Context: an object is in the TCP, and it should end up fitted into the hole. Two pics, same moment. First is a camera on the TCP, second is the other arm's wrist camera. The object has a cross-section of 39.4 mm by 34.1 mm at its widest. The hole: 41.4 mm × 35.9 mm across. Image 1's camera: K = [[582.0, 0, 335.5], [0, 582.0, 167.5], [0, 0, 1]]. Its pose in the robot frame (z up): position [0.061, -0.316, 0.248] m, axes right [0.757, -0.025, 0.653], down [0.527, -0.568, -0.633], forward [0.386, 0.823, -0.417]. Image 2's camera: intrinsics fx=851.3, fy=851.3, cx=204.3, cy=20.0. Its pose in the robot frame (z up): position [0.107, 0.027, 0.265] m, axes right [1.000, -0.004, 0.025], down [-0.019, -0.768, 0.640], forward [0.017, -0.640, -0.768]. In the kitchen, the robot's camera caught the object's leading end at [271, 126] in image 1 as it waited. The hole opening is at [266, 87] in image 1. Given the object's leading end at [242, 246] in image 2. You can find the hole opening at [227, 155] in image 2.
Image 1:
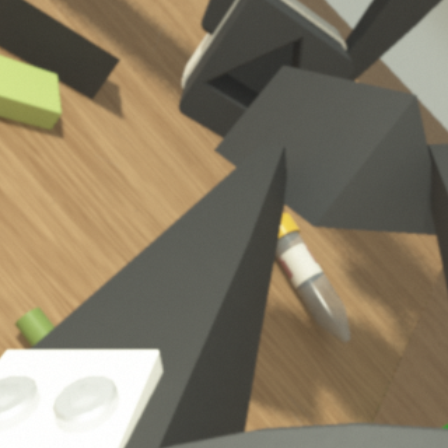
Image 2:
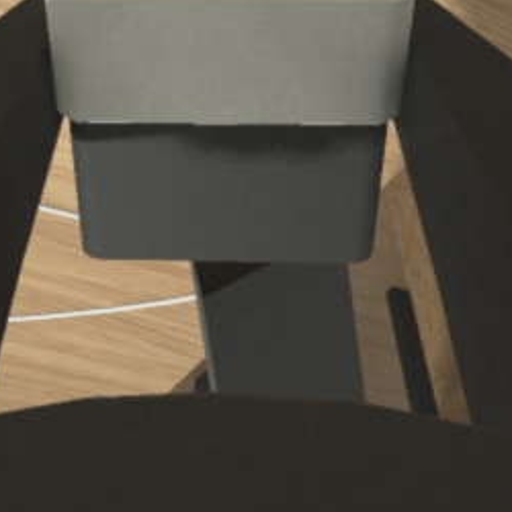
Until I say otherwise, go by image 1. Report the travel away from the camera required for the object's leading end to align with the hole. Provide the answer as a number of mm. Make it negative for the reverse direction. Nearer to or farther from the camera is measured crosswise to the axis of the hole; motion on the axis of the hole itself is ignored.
-5.4
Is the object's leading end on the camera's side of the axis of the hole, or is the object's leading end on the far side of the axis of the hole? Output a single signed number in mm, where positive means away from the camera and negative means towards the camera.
5.4
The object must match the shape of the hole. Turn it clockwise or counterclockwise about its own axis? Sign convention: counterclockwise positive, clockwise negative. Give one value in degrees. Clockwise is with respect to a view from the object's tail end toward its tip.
-20
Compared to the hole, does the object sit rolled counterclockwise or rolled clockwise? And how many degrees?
Counterclockwise, 20°
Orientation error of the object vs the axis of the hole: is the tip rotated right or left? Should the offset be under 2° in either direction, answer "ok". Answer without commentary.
Left
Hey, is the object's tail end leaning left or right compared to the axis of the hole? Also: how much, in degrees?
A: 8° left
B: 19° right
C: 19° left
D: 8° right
B
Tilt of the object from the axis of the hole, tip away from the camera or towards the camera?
Away
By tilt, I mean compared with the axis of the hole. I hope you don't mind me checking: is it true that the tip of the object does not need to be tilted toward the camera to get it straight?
No
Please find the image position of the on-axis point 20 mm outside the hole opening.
[268, 104]
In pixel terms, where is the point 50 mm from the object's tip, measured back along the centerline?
[332, 156]
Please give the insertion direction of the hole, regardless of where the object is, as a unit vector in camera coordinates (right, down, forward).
[-0.14, -0.44, 0.88]
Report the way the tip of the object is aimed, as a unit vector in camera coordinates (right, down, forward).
[-0.45, -0.23, 0.86]
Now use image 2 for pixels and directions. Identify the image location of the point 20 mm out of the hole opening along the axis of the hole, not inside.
[227, 230]
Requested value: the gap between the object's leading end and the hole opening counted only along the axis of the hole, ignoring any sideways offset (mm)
28.6 mm
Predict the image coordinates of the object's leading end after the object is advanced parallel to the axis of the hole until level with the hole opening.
[244, 142]
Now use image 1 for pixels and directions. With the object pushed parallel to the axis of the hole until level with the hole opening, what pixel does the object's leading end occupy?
[268, 100]
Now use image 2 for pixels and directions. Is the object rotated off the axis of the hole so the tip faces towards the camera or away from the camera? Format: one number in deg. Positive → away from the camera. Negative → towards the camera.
20
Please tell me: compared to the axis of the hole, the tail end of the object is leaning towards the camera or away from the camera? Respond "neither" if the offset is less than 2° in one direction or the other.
Towards
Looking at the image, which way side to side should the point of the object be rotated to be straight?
Right
